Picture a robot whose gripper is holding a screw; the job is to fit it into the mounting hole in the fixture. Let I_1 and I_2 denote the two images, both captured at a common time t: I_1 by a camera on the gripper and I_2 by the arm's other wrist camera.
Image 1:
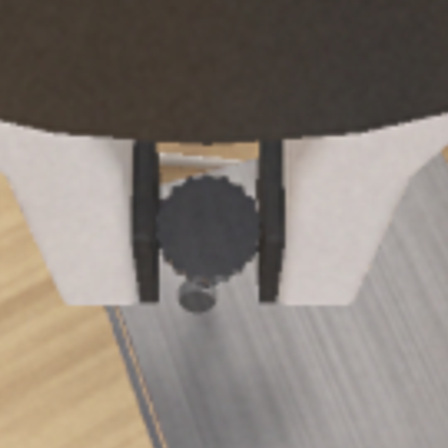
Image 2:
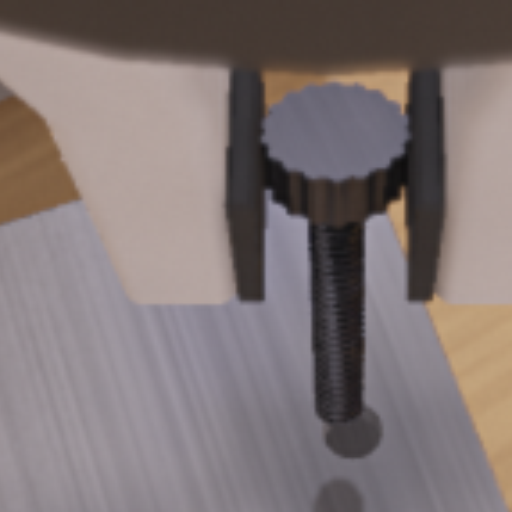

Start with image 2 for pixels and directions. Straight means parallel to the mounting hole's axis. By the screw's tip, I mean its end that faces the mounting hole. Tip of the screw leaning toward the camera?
Yes
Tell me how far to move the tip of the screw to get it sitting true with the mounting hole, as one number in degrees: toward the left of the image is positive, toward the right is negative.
-2°
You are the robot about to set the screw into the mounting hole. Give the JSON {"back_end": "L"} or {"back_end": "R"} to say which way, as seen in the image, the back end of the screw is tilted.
{"back_end": "R"}
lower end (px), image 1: (206,271)
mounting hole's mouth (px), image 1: (197,294)
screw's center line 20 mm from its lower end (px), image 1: (207,248)
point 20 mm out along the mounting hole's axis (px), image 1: (199,228)
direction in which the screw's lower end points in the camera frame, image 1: [-0.01, 0.07, 1.00]
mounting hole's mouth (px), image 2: (352,430)
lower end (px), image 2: (339,408)
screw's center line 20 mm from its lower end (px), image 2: (337,263)
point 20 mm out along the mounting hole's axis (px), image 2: (348,357)
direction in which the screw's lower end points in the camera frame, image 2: [0.01, 0.65, 0.76]
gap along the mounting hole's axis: 7.2 mm
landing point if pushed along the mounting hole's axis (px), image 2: (340,432)
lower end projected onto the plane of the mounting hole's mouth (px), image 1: (205,293)
